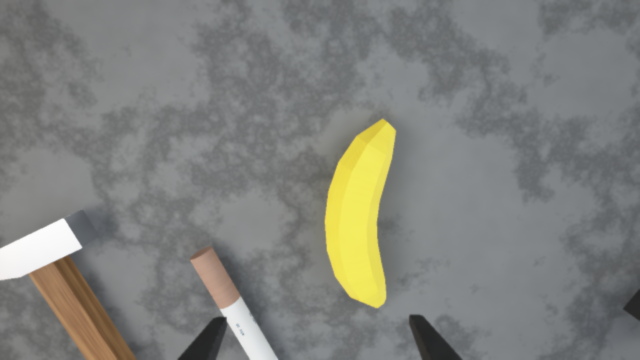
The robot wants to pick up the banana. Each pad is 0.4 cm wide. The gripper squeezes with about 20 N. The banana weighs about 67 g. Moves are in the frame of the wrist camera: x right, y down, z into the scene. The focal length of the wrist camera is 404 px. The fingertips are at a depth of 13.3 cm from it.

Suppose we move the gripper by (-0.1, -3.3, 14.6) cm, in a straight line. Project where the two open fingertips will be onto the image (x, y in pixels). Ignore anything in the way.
(273, 199) and (360, 199)

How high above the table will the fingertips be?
-0.7 cm

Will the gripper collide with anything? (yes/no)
yes

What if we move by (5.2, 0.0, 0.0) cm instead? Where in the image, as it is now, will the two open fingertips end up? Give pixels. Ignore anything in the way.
(385, 321) and (566, 318)

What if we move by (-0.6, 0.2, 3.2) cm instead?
(230, 297) and (377, 296)

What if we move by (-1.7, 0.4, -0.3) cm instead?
(171, 336) and (357, 334)

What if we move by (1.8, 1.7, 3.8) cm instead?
(291, 331) and (432, 329)

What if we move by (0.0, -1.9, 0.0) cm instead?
(227, 264) and (409, 262)

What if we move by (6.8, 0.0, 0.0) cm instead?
(434, 321) and (615, 318)

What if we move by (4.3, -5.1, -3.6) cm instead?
(373, 159) and (623, 157)

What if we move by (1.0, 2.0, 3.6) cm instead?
(271, 338) and (415, 336)
